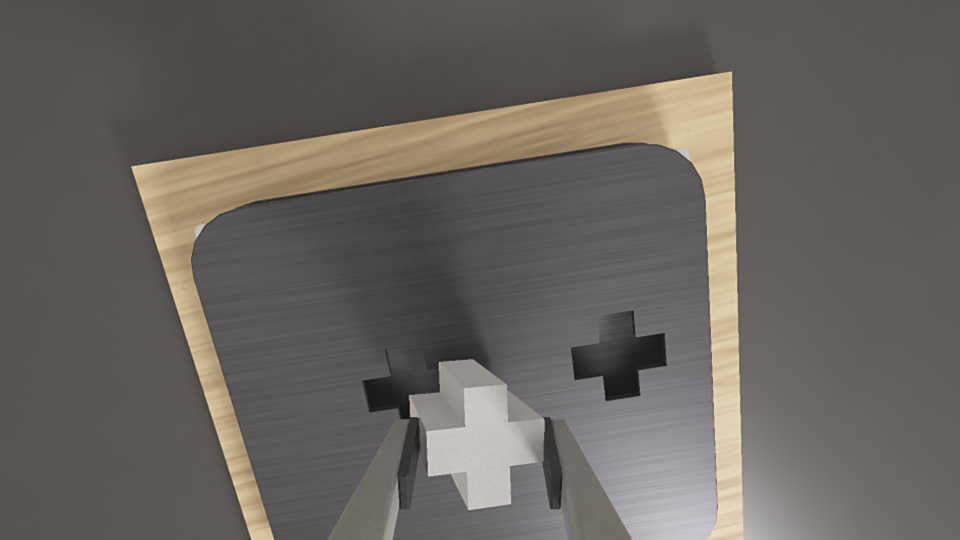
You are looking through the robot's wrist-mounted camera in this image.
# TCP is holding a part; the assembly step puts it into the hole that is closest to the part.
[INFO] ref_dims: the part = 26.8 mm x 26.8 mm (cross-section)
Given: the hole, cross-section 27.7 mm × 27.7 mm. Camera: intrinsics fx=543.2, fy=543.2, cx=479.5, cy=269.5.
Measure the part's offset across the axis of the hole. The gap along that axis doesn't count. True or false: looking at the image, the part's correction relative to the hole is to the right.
False
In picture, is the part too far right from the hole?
Yes
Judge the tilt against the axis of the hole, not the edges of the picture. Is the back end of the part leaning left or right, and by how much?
Right, 10°
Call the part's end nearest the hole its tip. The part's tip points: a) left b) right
a
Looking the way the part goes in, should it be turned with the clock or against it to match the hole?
Against it
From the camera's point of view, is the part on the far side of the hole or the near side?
The far side
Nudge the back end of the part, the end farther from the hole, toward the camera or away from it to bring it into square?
Away from it
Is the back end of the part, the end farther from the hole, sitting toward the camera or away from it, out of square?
Toward the camera
